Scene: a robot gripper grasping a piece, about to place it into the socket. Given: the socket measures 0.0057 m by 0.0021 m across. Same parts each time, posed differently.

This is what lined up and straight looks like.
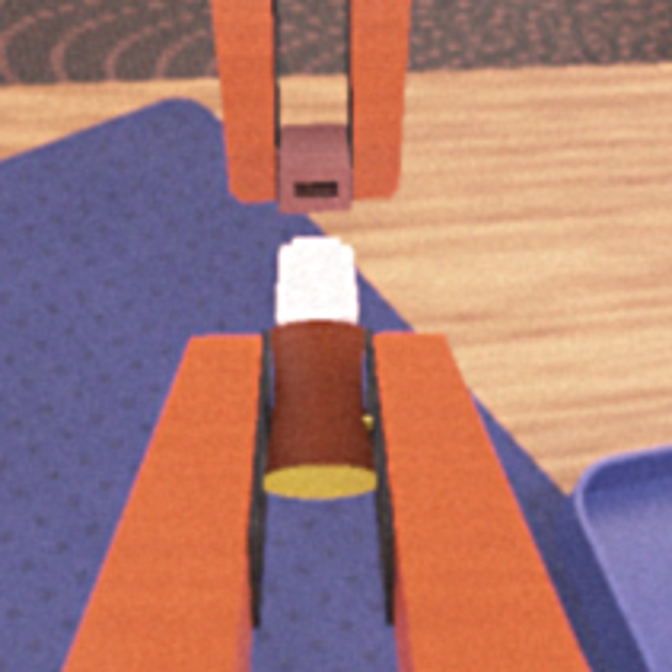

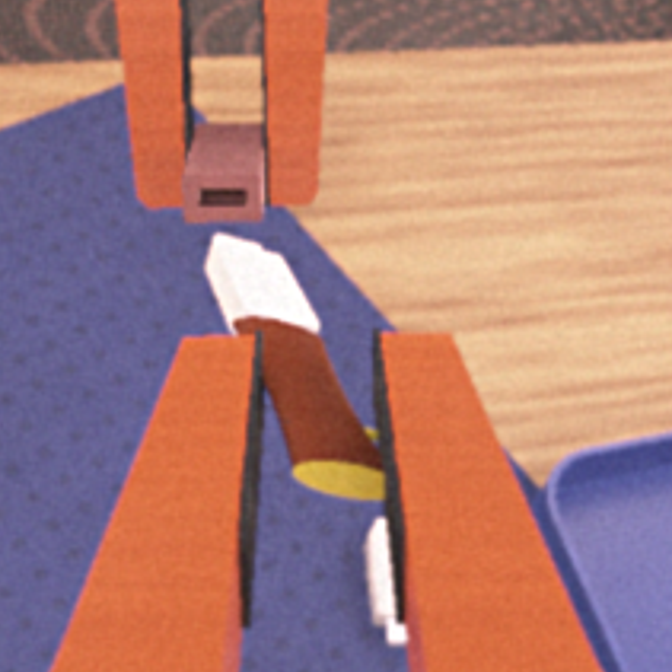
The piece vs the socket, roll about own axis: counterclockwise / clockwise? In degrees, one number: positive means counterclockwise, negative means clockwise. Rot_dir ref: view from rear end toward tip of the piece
-20
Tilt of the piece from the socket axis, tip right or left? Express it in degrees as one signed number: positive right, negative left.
-12
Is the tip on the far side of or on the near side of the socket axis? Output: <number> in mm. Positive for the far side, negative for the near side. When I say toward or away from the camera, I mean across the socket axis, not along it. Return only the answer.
1.6
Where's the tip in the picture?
(235, 246)
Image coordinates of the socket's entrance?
(222, 198)

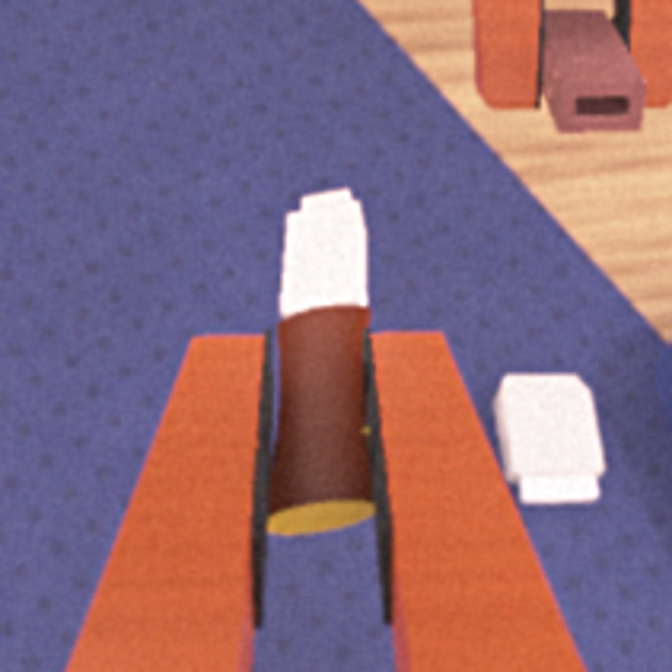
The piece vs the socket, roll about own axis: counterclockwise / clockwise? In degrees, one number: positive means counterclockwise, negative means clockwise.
12
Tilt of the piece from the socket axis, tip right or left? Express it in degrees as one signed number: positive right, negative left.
2
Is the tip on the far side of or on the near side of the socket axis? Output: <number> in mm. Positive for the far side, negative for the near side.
1.6
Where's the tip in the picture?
(327, 199)
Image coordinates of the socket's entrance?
(601, 107)

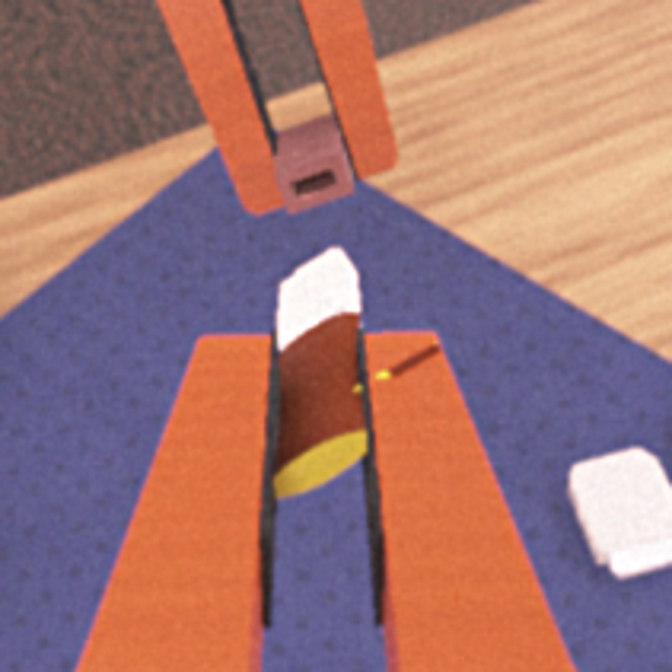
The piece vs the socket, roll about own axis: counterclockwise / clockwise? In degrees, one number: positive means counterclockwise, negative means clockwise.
13
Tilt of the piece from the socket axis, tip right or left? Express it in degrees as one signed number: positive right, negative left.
0
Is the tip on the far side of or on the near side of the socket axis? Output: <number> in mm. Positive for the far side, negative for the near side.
1.1
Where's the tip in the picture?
(318, 265)
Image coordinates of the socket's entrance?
(314, 184)

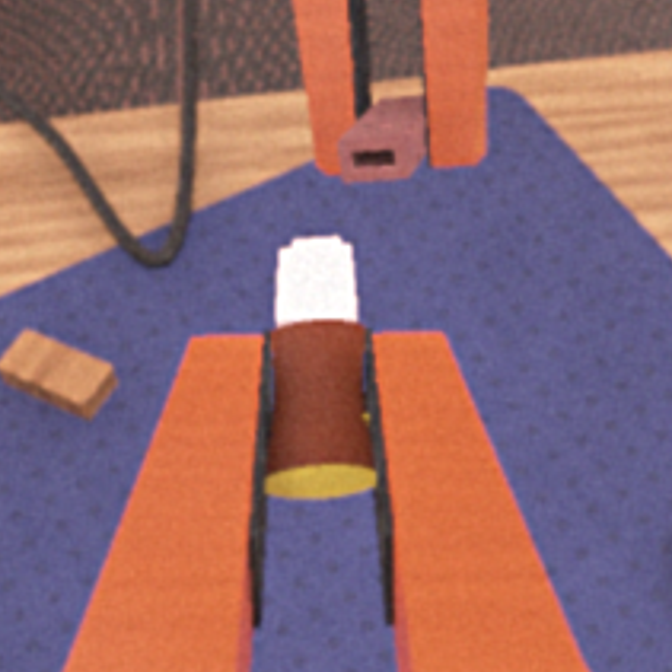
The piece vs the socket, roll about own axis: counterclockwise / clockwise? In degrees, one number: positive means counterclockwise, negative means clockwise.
-4
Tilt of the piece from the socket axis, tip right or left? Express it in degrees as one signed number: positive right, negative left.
-16
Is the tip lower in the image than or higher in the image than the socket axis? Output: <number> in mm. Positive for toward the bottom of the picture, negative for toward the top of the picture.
1.3
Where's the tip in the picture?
(315, 245)
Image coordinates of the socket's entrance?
(373, 159)

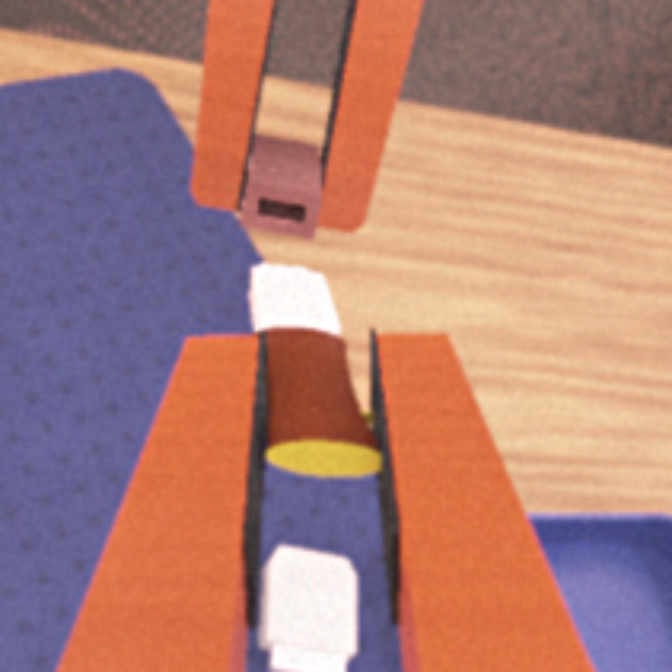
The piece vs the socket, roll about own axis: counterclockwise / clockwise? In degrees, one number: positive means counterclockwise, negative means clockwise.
4
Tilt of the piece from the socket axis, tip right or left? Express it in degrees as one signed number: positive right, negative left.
-4
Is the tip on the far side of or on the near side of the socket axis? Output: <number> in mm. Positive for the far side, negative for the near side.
3.0
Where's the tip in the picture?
(283, 273)
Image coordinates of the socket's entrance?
(280, 211)

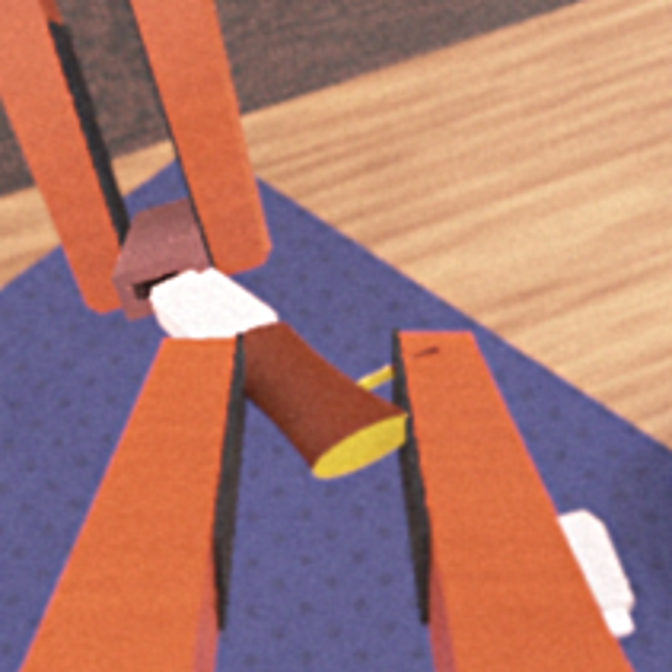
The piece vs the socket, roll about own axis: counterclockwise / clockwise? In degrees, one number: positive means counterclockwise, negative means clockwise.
1
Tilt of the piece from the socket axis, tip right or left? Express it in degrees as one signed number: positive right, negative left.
-18
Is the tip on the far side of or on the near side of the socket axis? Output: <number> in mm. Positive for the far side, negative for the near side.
-1.5
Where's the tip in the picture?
(174, 286)
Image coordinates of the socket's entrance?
(157, 287)

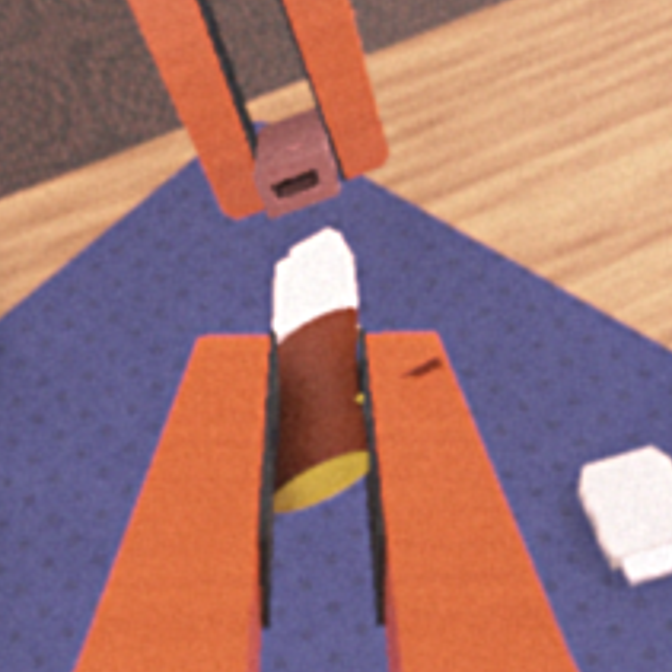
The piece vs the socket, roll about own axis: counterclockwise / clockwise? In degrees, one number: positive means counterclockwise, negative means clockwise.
10
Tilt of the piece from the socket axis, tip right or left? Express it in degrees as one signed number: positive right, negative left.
0
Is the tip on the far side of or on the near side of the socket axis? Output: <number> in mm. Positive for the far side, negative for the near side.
2.4
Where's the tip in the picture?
(313, 244)
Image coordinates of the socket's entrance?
(296, 185)
